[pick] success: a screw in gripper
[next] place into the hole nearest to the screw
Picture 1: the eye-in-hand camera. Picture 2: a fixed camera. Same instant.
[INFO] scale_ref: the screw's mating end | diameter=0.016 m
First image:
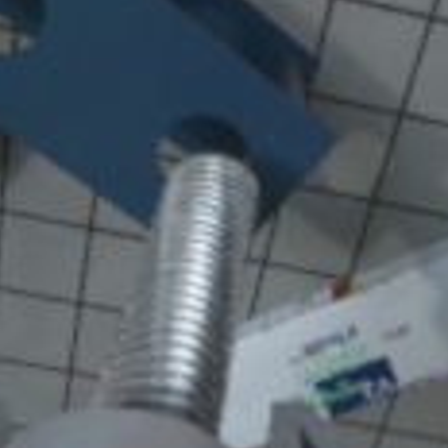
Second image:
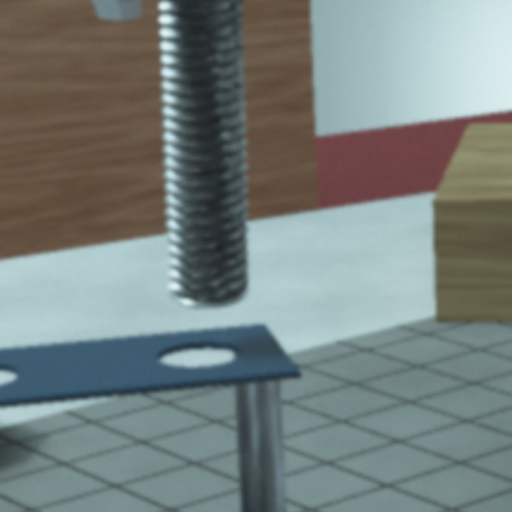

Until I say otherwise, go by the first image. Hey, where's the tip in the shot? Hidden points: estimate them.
(213, 193)

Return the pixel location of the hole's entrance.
(204, 160)

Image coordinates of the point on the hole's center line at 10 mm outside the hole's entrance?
(201, 181)

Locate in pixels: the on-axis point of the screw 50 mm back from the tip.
(163, 390)

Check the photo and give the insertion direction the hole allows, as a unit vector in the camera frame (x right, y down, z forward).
[0.01, -0.52, 0.86]

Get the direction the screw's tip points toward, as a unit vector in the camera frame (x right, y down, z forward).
[0.10, -0.60, 0.79]

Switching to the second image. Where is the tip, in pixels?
(209, 294)

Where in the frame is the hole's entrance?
(199, 353)

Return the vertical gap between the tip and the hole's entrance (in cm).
1.18 cm

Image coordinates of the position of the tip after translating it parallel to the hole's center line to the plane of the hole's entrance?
(212, 352)

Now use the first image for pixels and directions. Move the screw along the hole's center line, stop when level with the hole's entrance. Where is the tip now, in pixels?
(216, 167)

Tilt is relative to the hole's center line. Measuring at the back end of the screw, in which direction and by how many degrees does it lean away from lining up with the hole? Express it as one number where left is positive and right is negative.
+4°

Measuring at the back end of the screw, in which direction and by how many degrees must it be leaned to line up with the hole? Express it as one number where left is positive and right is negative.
-4°

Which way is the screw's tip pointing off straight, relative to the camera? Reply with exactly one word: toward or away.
toward

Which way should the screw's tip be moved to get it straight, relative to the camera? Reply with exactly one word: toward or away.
away

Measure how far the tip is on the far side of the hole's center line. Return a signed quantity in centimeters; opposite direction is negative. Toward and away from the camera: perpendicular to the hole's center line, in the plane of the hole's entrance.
0.10

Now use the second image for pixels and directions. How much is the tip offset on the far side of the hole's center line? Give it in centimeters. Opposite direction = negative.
0.07
